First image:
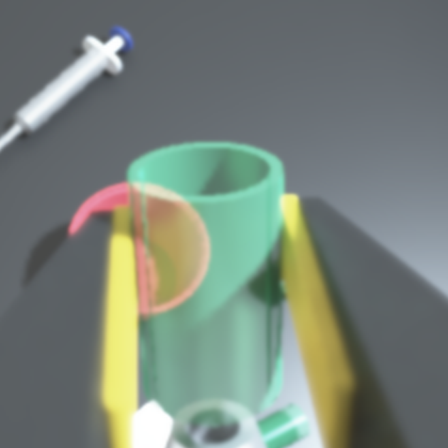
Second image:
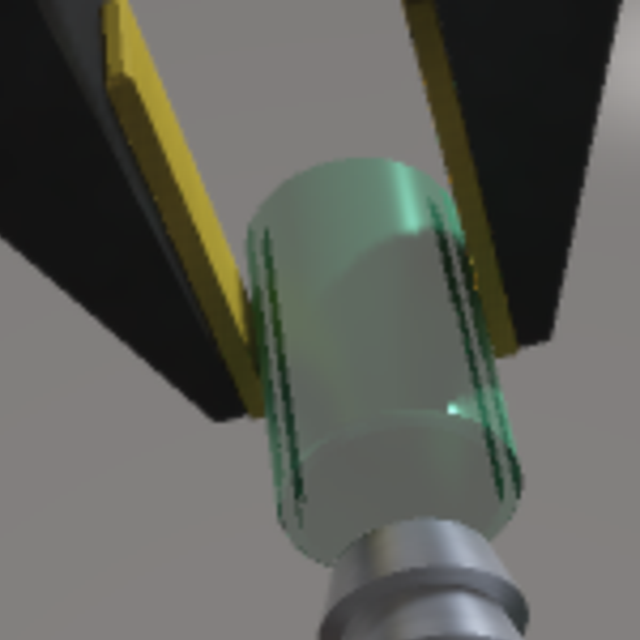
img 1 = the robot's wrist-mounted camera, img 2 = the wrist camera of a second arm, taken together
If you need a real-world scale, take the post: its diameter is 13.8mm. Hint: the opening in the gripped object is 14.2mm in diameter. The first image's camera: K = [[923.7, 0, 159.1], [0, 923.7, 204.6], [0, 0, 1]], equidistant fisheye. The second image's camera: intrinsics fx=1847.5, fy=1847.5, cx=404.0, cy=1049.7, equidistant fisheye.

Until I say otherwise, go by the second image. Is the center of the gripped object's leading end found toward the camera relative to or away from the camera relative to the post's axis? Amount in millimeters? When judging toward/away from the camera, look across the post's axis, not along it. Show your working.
The second image: leading end at x=400, y=500, post at x=412, y=570
The first image: leading end at x=212, y=384, post at x=213, y=426
Let g be the gap along the axis, d the offset away from the second image's camera, and s the offset to the right in the second image
s ≈ 0.1 mm
In the second image it looks 4.9 mm out along the axis: 0.8 g - 0.6 d = 4.9
In the first image it looks 5.2 mm out along the axis: 0.74 g + 0.66 d + 0.09 s = 5.2
Solving: g = 6.5 mm, d = 0.5 mm
=> away, 0.5 mm

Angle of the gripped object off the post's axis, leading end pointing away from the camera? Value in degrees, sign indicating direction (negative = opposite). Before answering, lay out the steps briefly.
Leading end at x=400, y=500
20 mm back along its center line: x=366, y=310
If it were straight, that would be at x=361, y=299
The difference has a component of 12.0 px away from the camera
At about 9.25 px/mm, that's 12.0 / 9.25 = 1.3 mm
Its tail end leans asin(1.3 / 20) = 4° that way, so its leading end points toward the camera
=> -4
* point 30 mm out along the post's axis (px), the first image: x=206, y=219
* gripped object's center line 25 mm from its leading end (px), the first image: x=206, y=198
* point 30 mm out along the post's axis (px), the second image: x=353, y=263
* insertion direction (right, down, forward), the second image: [0.14, 0.92, -0.37]
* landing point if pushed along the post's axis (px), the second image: x=414, y=574
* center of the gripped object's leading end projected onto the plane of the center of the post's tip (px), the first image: x=213, y=423

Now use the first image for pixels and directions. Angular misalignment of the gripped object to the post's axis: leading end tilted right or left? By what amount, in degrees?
0°
